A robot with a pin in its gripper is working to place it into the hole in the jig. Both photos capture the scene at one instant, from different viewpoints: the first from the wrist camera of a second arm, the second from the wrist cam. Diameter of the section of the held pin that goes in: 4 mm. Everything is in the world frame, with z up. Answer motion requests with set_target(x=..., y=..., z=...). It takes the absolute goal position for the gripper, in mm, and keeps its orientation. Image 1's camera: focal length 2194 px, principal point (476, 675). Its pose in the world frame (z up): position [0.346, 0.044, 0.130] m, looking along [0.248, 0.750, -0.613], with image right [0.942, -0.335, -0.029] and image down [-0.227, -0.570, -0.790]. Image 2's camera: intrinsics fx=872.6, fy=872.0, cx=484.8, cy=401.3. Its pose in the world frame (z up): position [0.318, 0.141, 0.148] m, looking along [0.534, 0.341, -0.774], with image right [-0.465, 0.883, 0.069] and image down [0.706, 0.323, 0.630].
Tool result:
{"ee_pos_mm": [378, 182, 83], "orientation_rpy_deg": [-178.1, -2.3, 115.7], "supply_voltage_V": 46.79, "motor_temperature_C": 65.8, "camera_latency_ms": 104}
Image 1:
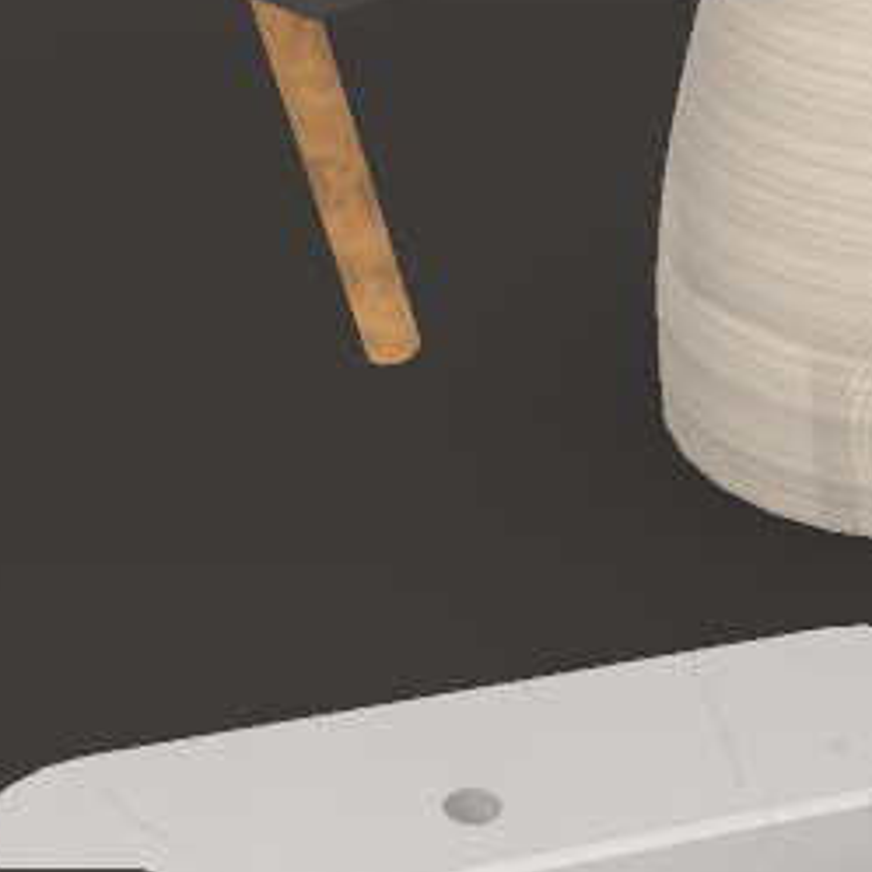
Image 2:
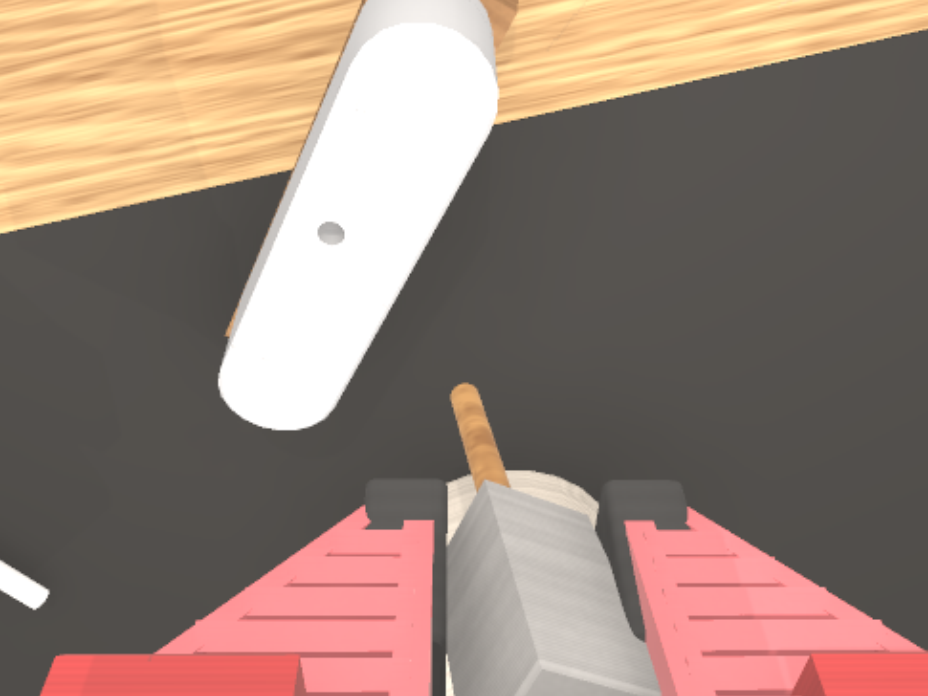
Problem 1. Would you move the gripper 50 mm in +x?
set_target(x=428, y=182, z=83)
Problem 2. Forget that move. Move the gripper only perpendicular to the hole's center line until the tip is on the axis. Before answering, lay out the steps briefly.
Now at [378, 182, 83]
Move by [-1, -23, 0]
x: 378 - 1 = 377
y: 182 - 23 = 159
z: 83 + 0 = 83
So: set_target(x=377, y=159, z=83)
